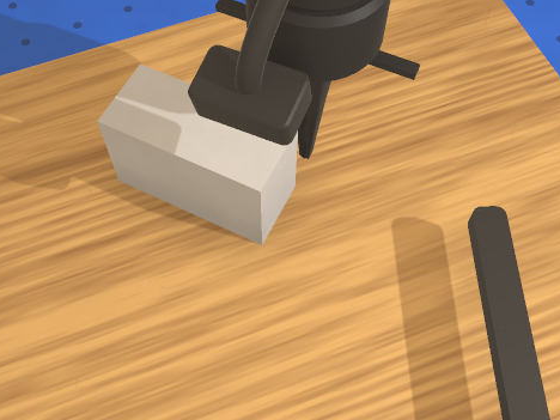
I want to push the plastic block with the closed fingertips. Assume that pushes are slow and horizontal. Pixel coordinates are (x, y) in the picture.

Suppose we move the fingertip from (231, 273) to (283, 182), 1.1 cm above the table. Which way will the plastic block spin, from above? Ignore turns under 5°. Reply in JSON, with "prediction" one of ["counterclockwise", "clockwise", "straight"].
{"prediction": "counterclockwise"}
